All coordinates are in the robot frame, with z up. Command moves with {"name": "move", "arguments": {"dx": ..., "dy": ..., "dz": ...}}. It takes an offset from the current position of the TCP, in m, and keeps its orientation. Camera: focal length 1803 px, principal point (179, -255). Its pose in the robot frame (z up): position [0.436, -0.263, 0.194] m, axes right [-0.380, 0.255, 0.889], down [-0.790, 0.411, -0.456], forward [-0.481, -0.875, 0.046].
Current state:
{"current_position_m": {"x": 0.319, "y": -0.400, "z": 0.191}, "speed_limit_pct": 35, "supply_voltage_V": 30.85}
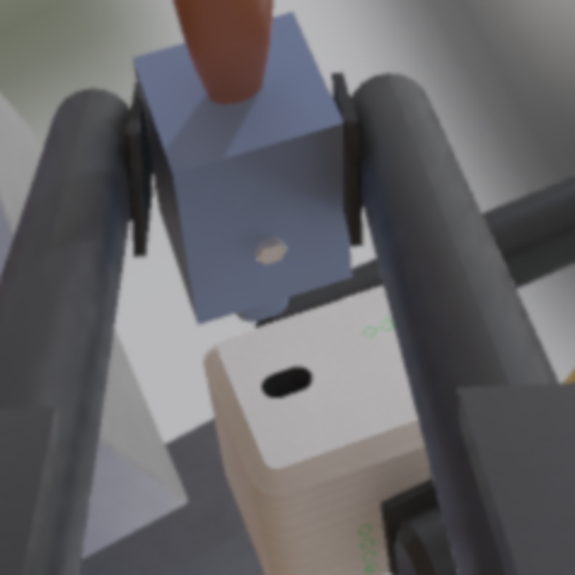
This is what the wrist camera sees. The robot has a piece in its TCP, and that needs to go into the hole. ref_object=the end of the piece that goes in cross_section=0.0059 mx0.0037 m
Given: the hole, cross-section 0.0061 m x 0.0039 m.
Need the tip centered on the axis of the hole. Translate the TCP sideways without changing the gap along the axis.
{"name": "move", "arguments": {"dx": -0.001, "dy": -0.008, "dz": 0.003}}
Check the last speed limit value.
35%
